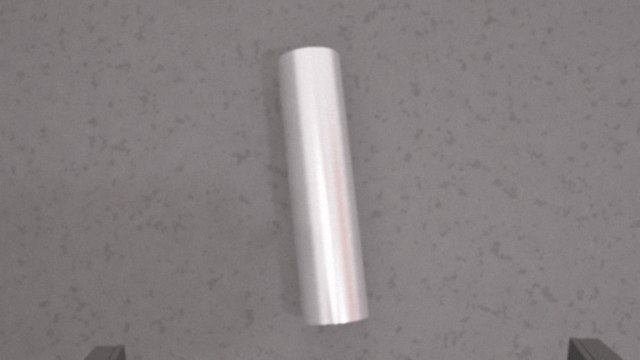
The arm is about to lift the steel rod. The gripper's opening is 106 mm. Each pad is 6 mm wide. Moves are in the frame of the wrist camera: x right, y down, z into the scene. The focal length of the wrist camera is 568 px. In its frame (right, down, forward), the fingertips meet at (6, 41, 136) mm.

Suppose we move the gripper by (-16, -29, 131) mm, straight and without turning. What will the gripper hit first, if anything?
Nothing
